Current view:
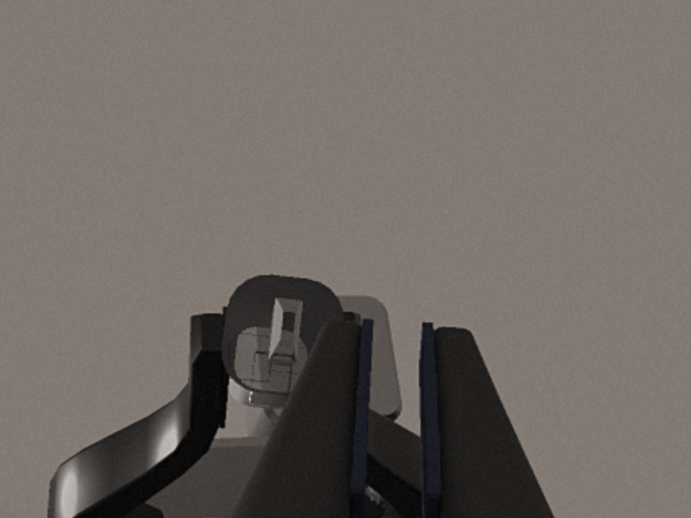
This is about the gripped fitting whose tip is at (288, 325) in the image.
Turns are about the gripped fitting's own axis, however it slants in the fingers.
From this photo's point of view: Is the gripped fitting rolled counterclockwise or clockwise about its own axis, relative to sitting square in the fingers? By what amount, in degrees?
clockwise, 8 degrees
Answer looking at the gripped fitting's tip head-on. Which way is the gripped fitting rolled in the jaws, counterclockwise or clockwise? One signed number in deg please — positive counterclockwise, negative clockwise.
-8
